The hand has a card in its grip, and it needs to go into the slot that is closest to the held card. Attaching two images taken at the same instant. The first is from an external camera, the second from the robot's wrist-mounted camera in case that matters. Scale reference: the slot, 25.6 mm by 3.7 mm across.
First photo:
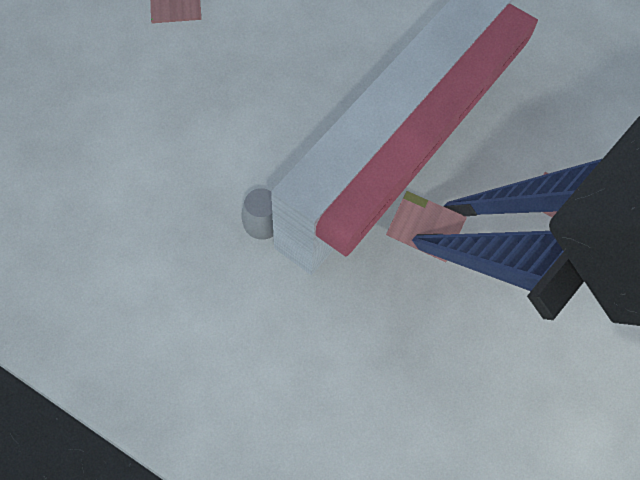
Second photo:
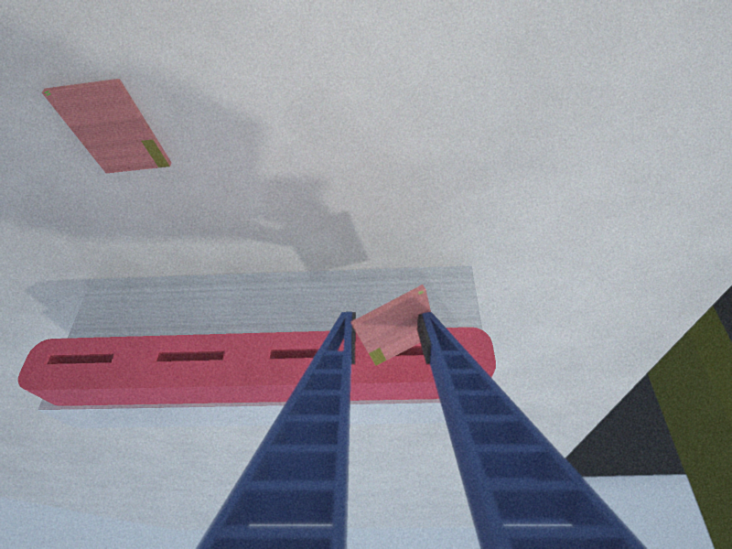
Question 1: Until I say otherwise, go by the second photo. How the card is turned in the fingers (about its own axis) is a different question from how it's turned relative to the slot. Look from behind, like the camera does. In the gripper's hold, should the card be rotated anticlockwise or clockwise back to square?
It should be rotated clockwise by 24 degrees.
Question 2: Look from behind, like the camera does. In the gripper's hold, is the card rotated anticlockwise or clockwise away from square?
It's rotated anticlockwise by 24 degrees.
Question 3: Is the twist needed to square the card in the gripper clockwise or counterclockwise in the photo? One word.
clockwise
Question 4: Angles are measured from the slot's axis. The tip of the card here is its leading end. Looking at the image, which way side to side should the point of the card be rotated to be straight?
Left
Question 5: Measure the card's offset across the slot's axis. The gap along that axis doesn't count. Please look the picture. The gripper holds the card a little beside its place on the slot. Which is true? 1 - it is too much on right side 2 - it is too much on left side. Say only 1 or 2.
2
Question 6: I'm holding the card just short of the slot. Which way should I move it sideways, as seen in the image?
Right.
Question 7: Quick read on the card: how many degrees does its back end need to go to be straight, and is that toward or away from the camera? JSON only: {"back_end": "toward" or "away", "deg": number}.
{"back_end": "away", "deg": 3}
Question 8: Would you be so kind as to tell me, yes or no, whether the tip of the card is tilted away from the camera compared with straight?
Yes
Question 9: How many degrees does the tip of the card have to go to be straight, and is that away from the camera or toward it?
3°, toward the camera
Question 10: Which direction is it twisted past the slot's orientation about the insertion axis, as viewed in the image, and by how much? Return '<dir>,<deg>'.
counterclockwise,24
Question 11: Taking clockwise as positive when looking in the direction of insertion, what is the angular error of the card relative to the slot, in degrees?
-24°
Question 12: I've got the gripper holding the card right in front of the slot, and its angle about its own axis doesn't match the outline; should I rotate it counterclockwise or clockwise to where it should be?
Rotate it 24° clockwise.
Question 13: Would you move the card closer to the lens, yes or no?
No
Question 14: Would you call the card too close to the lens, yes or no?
Yes
